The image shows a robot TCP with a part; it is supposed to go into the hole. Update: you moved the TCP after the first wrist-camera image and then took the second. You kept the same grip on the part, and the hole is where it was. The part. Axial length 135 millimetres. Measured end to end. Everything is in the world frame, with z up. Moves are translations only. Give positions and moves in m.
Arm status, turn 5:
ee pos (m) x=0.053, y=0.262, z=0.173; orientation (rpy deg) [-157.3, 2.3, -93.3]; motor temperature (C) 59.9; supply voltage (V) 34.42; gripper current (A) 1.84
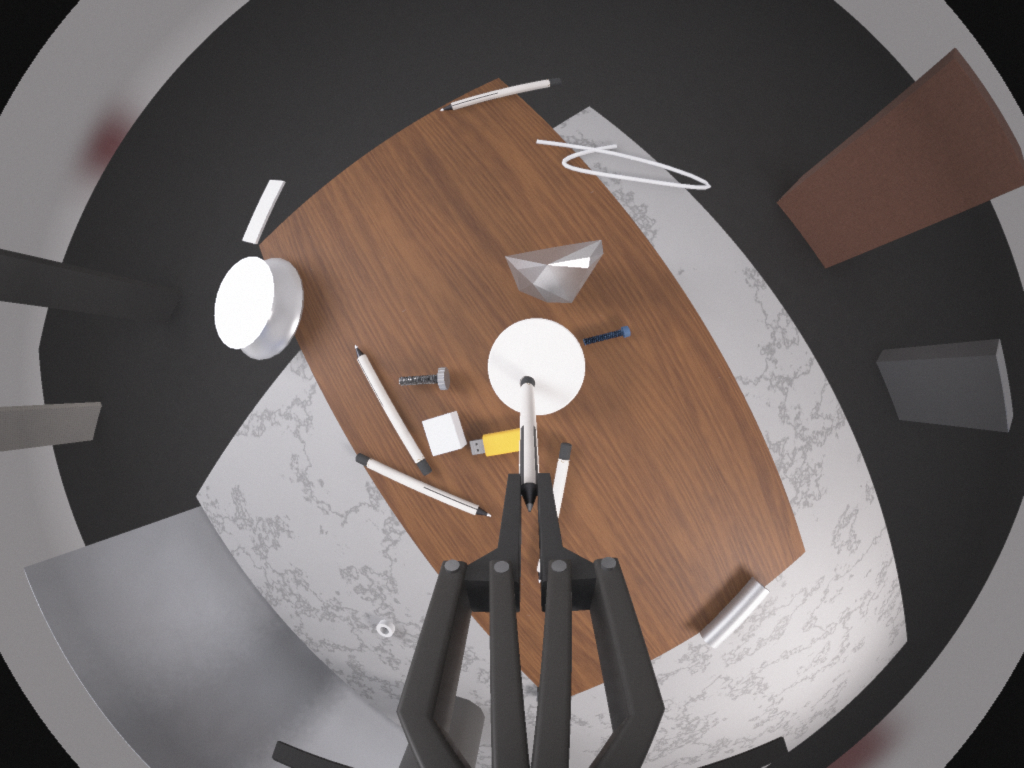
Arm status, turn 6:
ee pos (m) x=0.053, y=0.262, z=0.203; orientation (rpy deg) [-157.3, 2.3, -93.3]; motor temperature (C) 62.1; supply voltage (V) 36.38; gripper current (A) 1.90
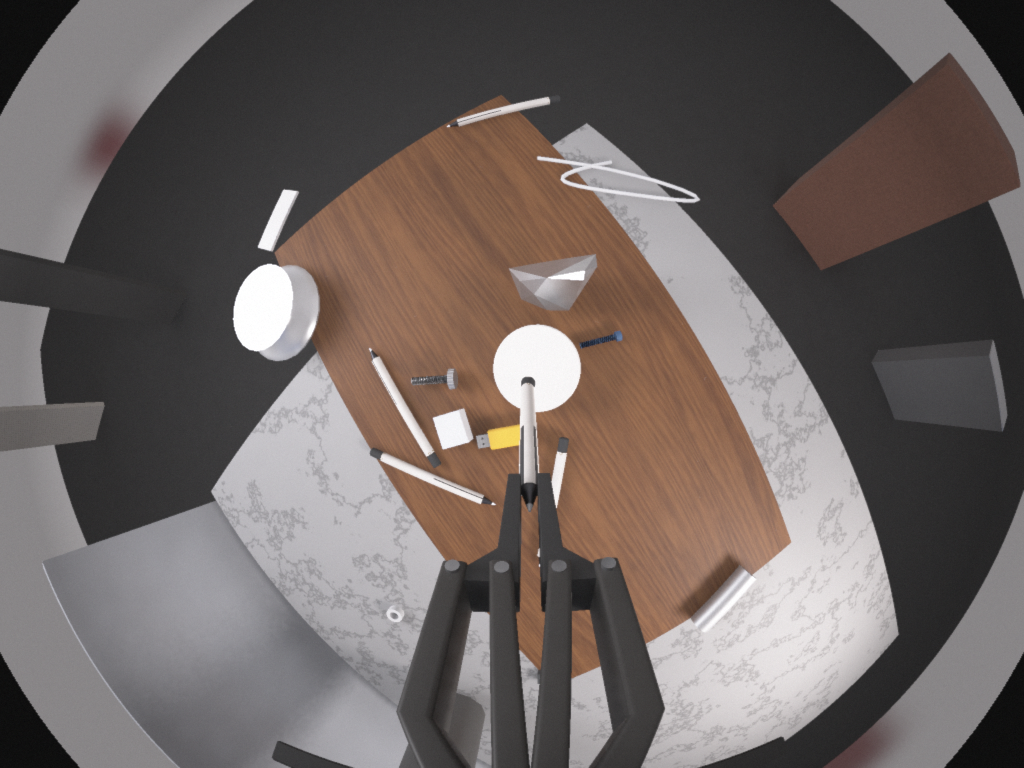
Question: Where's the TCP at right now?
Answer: x=0.053, y=0.262, z=0.203

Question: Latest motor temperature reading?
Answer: 62.1 C

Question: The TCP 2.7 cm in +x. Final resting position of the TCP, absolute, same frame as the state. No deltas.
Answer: x=0.080, y=0.262, z=0.203

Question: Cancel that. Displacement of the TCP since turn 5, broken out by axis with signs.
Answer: x=0.000, y=0.000, z=0.030
